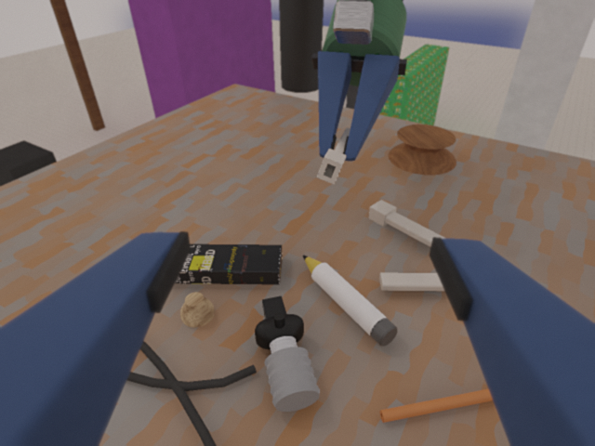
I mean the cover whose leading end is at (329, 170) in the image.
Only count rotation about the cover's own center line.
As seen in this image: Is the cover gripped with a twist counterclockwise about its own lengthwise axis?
No

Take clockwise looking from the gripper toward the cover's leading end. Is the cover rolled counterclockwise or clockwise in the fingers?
Counterclockwise
